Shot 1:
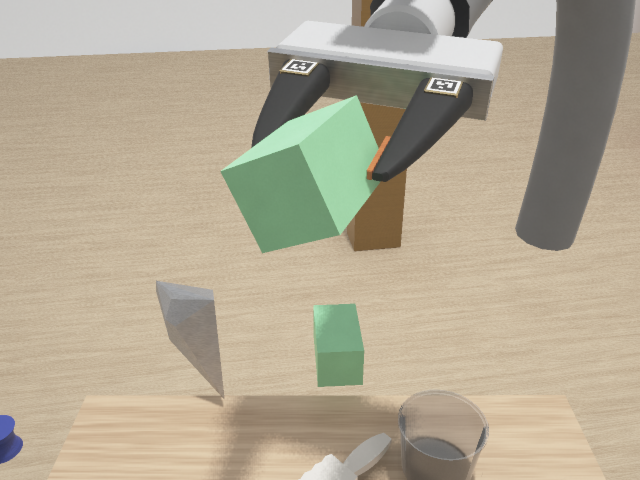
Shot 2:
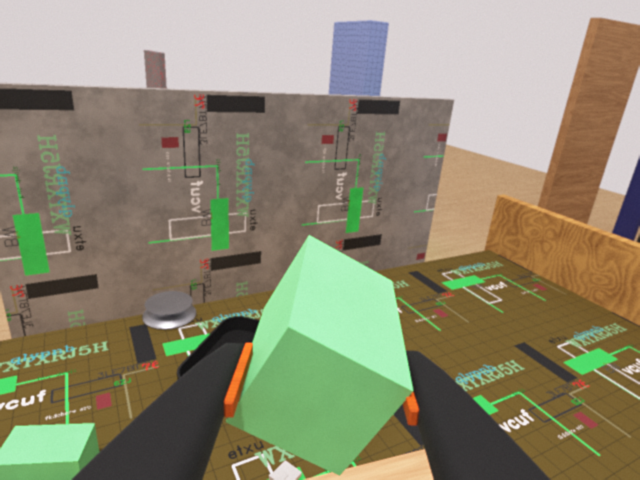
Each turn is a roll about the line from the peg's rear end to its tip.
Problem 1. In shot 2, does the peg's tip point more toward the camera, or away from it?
away
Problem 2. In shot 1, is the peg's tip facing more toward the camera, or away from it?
toward
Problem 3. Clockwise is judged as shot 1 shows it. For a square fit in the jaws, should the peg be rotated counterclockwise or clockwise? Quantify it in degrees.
clockwise, 28°
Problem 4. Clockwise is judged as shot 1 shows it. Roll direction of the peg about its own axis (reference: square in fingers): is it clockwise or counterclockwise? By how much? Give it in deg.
counterclockwise, 28°
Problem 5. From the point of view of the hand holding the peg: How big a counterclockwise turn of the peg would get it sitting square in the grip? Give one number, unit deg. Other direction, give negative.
28
